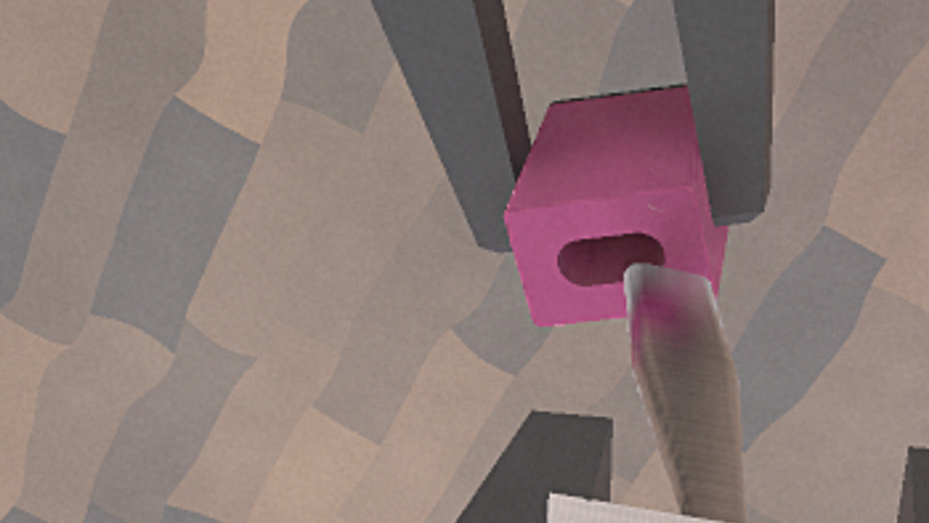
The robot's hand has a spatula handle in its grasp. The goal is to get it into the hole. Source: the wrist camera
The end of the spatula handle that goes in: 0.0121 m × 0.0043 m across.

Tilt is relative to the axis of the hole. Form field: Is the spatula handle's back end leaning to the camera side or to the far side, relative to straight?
The back end leans 15° to the camera side.
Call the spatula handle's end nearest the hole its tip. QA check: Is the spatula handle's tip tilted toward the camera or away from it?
The tip is tilted 15° away from the camera.
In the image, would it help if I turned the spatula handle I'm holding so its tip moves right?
Yes
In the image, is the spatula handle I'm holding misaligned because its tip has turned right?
No
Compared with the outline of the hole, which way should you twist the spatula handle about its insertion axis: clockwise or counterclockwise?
Twist it counterclockwise.
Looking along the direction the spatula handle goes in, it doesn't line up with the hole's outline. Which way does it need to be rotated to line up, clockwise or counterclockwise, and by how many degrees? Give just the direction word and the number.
counterclockwise 23
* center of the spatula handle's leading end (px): (666, 277)
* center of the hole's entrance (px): (611, 259)
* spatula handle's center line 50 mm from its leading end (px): (689, 397)
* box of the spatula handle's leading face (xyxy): [640, 264, 692, 289]
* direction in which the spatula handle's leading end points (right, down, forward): [-0.12, -0.35, 0.93]
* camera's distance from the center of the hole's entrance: 23.0 cm
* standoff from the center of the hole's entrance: 1.6 mm
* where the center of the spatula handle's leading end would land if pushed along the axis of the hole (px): (667, 271)
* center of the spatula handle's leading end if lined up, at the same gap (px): (609, 265)
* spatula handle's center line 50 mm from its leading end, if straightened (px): (619, 491)
